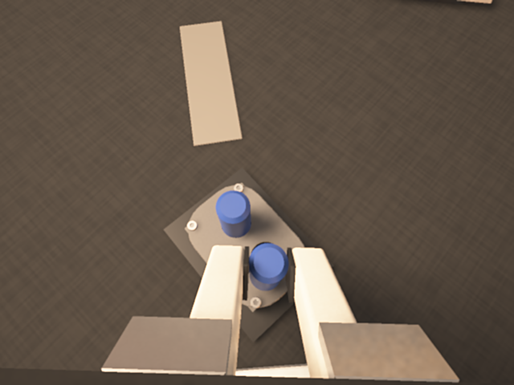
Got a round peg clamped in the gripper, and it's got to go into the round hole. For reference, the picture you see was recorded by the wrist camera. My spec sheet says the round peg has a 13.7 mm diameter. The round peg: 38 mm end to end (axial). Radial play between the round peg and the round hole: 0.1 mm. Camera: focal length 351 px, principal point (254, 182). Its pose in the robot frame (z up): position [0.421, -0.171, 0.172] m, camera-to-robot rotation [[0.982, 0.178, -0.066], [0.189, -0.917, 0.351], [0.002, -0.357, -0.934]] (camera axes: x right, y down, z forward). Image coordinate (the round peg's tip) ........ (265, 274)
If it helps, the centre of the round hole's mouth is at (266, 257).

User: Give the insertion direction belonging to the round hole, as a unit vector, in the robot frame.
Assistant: [0.00, 0.00, -1.00]

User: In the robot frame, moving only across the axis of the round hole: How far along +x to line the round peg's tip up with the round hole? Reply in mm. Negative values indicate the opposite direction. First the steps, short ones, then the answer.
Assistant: Move right ≈ 0.6 mm, along [0.98, 0.19, 0.00]
Move down in the image ≈ -7.6 mm, along [0.19, -0.98, 0.00]
x: 0.6 × 0.98 + -7.6 × 0.19 = -0.9 mm
So: -0.9

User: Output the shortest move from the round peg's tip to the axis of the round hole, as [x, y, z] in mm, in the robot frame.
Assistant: [-0.9, 7.6, 0.0]

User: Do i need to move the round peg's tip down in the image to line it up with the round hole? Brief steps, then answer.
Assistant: Leading end at (265, 274), round hole at (266, 257)
Gap along the axis ≈ 0.2 mm
Pushed straight in, it lands at (264, 274)
Its miss has a component of 17.7 px down in the image
Scale that way ≈ 2.31 px/mm
Offset = 17.7 / 2.31 = 7.7 mm
So: No
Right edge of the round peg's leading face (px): (276, 274)
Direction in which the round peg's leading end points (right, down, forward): [-0.01, 0.36, 0.93]
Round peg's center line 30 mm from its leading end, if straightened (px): (267, 265)
